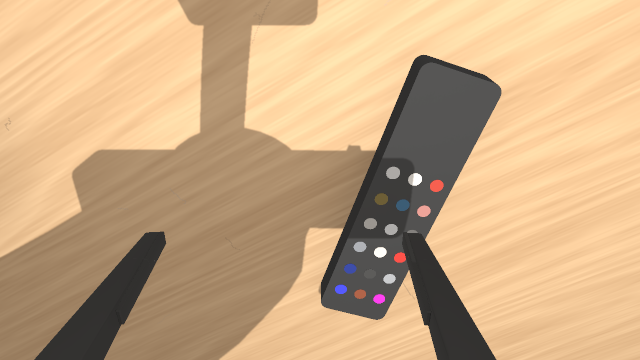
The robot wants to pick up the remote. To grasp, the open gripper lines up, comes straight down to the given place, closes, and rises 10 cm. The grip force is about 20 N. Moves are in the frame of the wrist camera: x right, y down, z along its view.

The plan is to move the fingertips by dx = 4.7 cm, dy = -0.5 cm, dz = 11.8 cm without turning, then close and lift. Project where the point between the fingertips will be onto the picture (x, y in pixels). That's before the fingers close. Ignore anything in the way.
(387, 200)

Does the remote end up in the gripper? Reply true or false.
true

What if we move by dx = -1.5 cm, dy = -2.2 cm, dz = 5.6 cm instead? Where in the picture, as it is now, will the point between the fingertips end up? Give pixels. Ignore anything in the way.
(257, 166)
